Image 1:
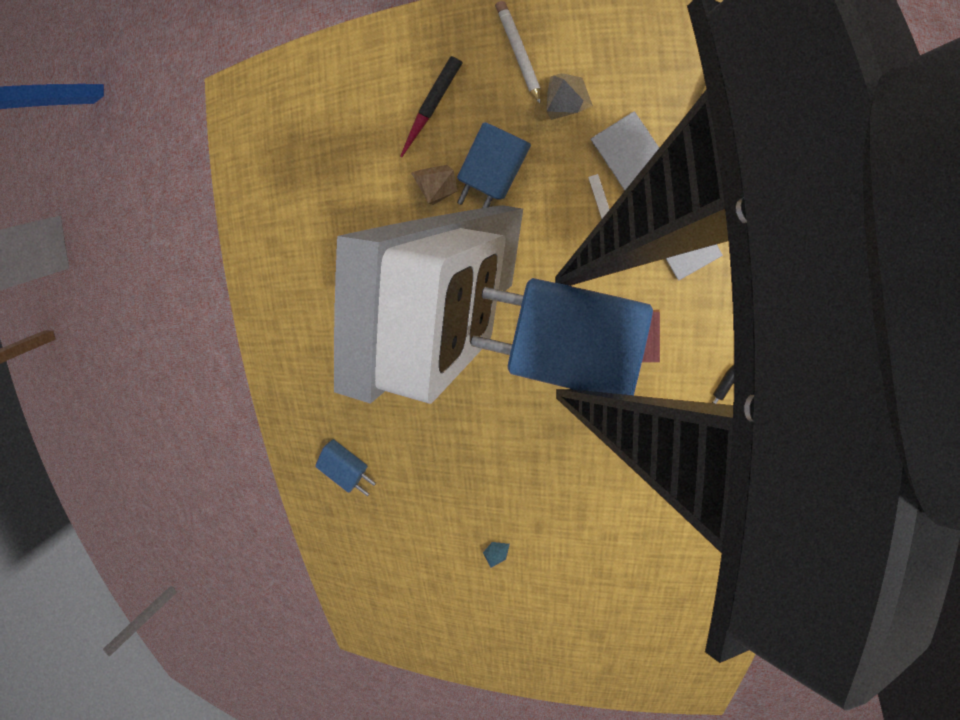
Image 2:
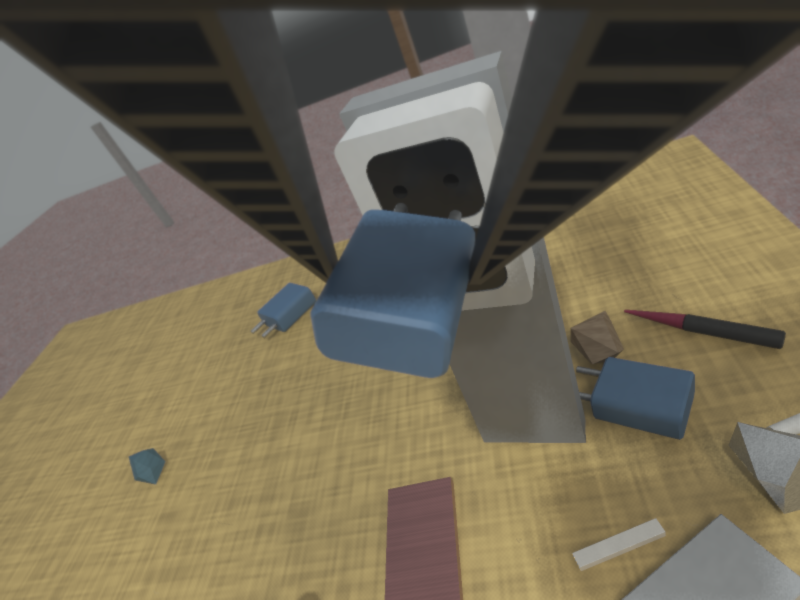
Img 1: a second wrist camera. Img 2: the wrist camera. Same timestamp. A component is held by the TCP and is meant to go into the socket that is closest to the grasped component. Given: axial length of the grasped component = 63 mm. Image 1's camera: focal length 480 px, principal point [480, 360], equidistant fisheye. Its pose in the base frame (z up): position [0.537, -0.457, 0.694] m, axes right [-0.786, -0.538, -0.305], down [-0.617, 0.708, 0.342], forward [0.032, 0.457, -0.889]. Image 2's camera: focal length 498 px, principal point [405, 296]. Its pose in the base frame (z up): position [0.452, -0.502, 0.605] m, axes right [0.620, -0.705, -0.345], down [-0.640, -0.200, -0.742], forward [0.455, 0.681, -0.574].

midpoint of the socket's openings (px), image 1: [457, 318]
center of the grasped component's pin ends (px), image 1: [477, 316]
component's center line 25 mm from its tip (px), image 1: [540, 330]
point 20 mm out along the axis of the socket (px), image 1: [508, 330]
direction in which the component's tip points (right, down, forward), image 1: [-0.94, -0.23, 0.23]
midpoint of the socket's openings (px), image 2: [425, 186]
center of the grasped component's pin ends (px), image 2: [428, 211]
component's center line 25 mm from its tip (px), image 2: [412, 254]
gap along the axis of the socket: 6.0 mm
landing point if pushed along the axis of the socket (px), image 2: [432, 202]
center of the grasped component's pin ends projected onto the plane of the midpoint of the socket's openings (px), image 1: [463, 313]
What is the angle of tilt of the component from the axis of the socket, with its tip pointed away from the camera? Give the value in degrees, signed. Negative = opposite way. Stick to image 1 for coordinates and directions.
0
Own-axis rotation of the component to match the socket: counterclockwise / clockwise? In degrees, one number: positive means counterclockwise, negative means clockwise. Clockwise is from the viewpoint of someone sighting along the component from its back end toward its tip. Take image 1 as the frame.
21
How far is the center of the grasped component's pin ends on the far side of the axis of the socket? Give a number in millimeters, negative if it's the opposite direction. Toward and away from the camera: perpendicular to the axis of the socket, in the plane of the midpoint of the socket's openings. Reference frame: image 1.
5.8
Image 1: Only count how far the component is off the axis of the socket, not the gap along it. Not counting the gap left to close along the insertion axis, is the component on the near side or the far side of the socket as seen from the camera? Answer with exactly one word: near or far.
far
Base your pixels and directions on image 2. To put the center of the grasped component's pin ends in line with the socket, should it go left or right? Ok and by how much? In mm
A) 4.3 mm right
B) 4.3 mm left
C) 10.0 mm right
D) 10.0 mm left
B
